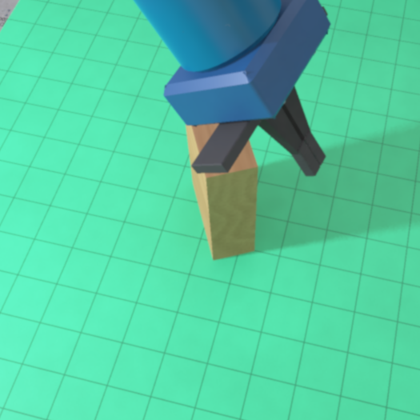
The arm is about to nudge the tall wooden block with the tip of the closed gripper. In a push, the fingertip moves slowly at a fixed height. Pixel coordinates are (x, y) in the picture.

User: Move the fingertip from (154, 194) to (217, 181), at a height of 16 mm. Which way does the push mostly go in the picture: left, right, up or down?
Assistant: right

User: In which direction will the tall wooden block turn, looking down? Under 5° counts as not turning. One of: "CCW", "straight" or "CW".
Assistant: CW
